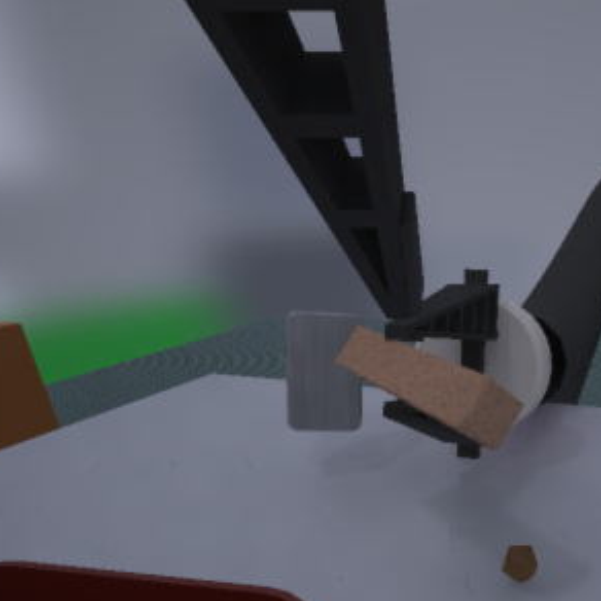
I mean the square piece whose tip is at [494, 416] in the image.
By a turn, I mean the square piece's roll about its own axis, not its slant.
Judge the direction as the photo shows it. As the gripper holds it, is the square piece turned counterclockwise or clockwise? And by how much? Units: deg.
Clockwise, 30°
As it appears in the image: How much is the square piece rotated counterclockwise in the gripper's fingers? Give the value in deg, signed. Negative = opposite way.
-30
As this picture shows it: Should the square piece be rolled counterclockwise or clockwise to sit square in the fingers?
Counterclockwise
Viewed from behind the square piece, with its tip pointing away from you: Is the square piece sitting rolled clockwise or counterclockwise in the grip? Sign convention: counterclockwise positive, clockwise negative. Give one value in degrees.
+30
